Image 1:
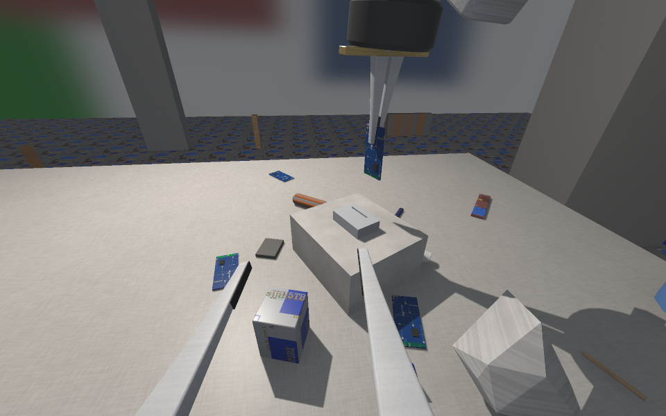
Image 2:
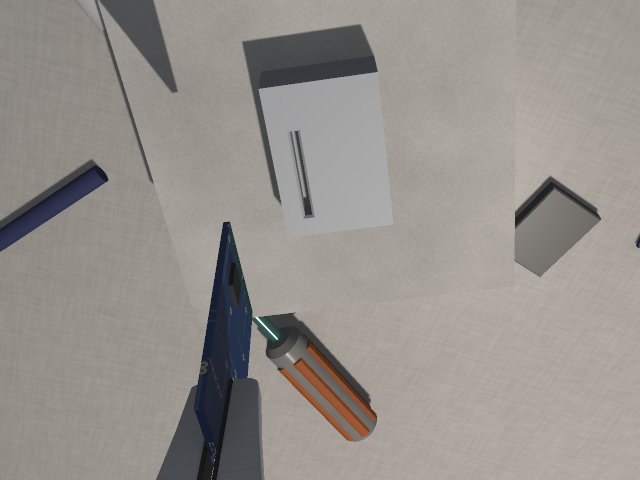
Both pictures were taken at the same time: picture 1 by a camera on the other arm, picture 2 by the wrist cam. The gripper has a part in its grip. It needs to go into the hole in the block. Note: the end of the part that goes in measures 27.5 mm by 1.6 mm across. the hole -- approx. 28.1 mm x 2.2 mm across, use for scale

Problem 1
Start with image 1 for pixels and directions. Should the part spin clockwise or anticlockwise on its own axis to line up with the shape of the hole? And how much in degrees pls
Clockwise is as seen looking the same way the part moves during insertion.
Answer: 0°

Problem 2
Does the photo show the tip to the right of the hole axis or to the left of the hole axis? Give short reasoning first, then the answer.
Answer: Tip at (371, 176), hole at (359, 211)
Gap along the axis ≈ 43.4 mm
Pushed straight in, it lands at (369, 208)
Its miss has a component of 9.1 px to the right
Scale that way ≈ 0.81 px/mm
Offset = 9.1 / 0.81 = 11.2 mm
Answer: Right

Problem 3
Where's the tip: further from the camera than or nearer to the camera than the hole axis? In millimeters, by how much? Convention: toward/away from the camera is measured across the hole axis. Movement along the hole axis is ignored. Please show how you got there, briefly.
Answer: Image 1: tip at (371, 176), hole at (359, 211)
Image 2: tip at (238, 268), hole at (301, 175)
Let g be the gap along the axis, d the offset away from image 1's camera, and s the offset to the right in image 1
s ≈ 11.2 mm
In image 1 it looks 42.3 mm out along the axis: 0.85 g + 0.52 d - 0.01 s = 42.3
In image 2 it looks -14.9 mm across the axis (right is positive): -0.54 d - 0.84 s = -14.9
Solving: g = 43.7 mm, d = 10.2 mm
Answer: 10.2 mm further

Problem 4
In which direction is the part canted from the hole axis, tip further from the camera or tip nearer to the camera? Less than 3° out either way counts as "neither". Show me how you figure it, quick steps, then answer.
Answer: If it were straight, the part would be seen about 67° from end-on
It's seen about 66° from end-on
Its back end leans 67 - 66 = 1° nearer to the camera, so its tip points further from the camera
Answer: neither

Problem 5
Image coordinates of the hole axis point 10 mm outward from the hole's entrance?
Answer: (360, 204)

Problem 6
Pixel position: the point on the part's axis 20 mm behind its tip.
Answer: (373, 160)

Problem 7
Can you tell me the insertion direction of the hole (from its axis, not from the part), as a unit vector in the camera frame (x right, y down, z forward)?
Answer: [-0.02, 0.86, 0.50]

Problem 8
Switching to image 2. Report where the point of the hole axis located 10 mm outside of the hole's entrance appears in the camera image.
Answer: (301, 192)

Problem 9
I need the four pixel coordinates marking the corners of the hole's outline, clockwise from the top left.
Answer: (289, 132), (297, 131), (312, 215), (305, 216)

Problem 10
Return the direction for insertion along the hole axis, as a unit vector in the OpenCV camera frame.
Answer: [-0.01, -0.55, 0.83]

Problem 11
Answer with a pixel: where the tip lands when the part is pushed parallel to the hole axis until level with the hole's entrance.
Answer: (250, 182)
